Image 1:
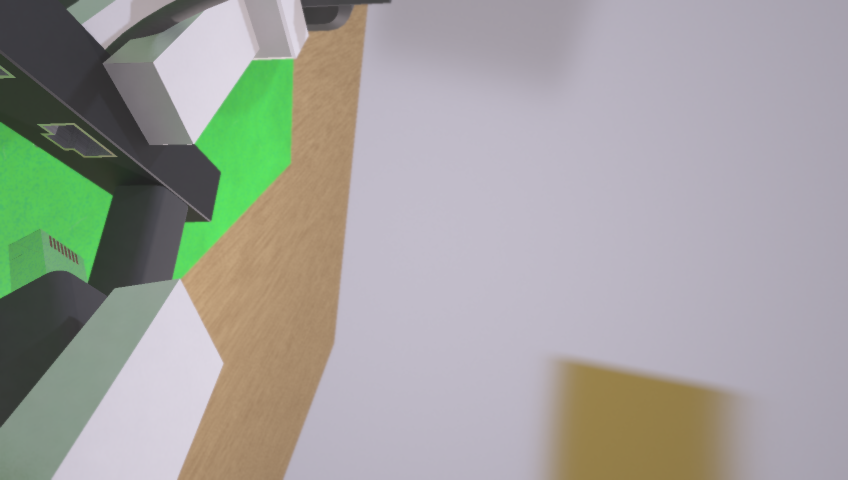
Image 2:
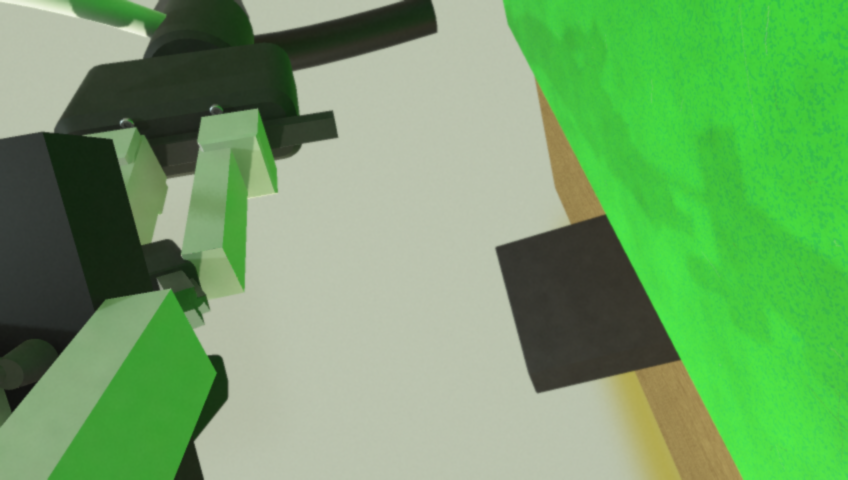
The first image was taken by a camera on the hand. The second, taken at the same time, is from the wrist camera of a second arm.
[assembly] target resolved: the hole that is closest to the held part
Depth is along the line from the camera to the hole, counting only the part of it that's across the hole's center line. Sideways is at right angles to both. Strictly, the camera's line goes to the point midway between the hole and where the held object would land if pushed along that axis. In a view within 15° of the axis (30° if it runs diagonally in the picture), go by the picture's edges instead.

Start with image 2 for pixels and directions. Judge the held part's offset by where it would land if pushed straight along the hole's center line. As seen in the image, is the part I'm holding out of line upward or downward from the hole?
downward
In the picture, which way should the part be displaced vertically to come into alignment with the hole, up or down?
Up
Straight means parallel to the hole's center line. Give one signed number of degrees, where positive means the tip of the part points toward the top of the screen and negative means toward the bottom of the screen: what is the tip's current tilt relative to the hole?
-23.6
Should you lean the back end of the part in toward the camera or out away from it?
toward
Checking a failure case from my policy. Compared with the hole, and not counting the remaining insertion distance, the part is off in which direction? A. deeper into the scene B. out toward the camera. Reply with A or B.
B
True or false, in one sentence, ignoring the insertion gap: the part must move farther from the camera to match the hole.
True, it must move farther from the camera.
